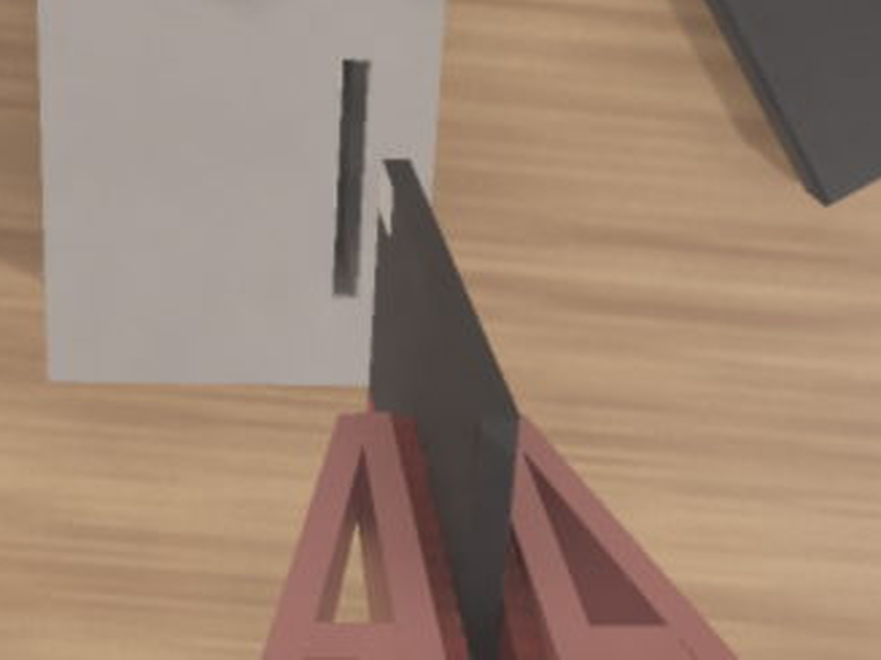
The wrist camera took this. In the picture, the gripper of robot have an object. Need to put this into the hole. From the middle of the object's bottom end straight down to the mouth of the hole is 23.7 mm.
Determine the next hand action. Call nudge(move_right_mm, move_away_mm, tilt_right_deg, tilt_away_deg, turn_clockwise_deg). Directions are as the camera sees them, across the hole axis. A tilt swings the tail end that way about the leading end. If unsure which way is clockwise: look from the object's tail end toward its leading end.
nudge(-0.2, 0.0, 0, 0, 0)
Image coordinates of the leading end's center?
[386, 305]
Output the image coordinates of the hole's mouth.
[350, 182]
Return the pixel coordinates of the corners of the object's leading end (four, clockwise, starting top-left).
[380, 157], [409, 157], [391, 442], [364, 442]
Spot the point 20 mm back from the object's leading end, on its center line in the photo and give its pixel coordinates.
[434, 474]
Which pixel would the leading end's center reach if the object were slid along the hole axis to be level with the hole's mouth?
[351, 181]
